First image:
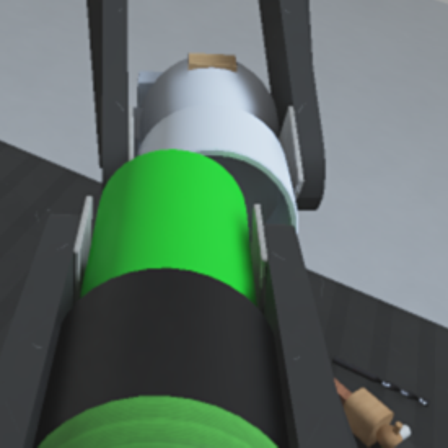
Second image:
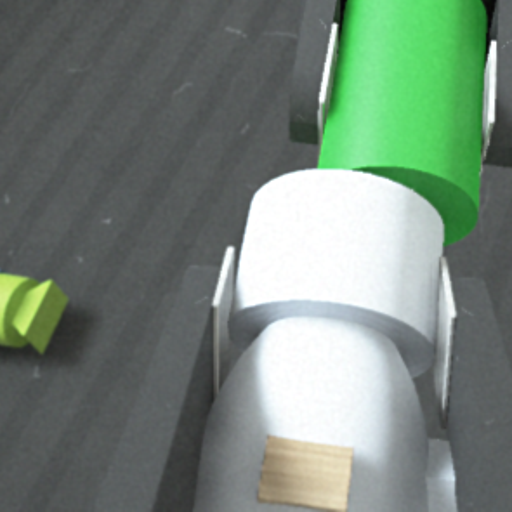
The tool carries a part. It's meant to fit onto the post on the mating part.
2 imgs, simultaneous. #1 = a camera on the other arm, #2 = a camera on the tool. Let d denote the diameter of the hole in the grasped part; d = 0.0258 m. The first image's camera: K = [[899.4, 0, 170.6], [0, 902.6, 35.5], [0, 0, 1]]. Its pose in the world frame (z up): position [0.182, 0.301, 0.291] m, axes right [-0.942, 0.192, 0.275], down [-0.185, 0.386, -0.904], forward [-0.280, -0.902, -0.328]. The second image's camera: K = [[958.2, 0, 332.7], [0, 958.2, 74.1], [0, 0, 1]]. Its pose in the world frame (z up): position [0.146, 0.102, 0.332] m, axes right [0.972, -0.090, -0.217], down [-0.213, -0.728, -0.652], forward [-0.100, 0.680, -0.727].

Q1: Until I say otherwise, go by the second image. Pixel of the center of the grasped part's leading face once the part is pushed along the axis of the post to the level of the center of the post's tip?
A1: [348, 212]
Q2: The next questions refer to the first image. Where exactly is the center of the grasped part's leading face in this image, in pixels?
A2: [212, 227]
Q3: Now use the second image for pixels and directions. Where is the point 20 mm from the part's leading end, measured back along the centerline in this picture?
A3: [329, 352]
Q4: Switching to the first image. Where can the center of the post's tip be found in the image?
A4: [172, 217]
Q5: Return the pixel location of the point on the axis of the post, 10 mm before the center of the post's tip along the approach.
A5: [173, 188]
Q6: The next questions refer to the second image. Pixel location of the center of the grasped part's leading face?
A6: [347, 221]
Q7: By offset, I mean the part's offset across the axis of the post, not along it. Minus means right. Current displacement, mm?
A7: 6.6 mm
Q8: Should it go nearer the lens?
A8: Yes
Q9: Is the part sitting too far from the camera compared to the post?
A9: Yes
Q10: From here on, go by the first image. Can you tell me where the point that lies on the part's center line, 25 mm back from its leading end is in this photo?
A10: [209, 161]
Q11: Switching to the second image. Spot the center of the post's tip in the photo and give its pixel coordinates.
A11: [394, 210]
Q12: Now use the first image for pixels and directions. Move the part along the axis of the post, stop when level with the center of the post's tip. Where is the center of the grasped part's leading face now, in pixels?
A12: [212, 231]
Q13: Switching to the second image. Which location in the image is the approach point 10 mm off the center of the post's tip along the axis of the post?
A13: [388, 273]
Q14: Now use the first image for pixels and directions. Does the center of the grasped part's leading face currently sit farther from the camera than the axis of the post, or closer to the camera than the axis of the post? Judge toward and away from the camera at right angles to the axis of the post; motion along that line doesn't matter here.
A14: Farther
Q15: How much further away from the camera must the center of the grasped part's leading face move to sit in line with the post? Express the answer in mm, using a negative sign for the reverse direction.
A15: -2.6
